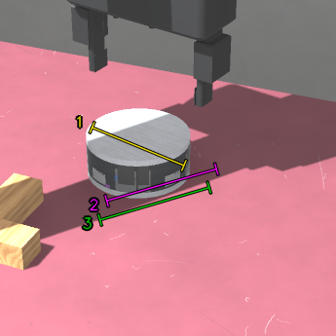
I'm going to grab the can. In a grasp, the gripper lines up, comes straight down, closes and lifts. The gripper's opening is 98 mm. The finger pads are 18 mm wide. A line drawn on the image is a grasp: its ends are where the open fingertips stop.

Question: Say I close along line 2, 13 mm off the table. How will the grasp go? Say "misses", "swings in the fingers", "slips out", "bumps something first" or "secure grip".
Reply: slips out
